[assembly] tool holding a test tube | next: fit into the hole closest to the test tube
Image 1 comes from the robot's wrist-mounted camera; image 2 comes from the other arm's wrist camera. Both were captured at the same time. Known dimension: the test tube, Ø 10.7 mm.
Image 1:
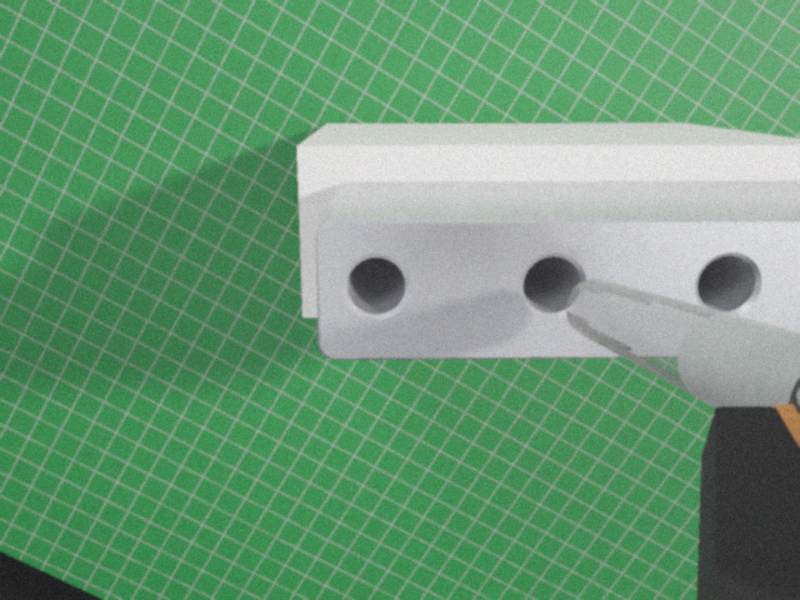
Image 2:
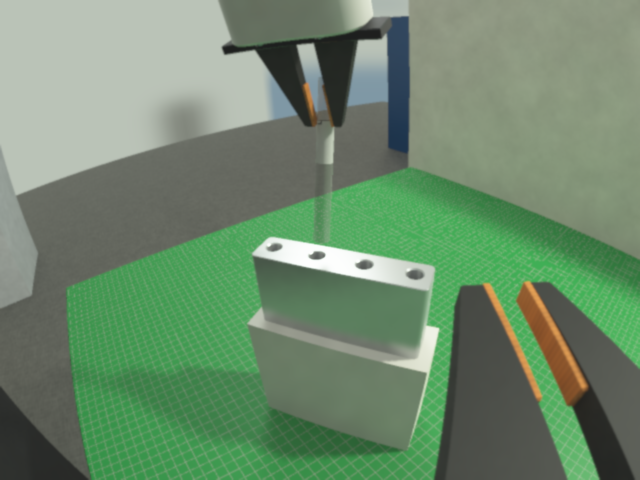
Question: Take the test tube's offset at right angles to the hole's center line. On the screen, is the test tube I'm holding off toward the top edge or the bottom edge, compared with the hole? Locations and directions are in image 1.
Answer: bottom

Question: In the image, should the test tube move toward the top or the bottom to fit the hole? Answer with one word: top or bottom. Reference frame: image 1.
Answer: top

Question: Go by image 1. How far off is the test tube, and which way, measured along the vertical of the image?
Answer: 0.7 mm toward the bottom

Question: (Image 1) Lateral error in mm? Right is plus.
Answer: 4.7 mm

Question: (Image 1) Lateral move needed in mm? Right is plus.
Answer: -4.7 mm

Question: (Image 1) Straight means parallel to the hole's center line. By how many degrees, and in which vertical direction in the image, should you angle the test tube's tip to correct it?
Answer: 9° up

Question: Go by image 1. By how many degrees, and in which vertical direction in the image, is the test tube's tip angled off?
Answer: 9° down

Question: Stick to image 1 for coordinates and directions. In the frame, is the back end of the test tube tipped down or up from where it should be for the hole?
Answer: up
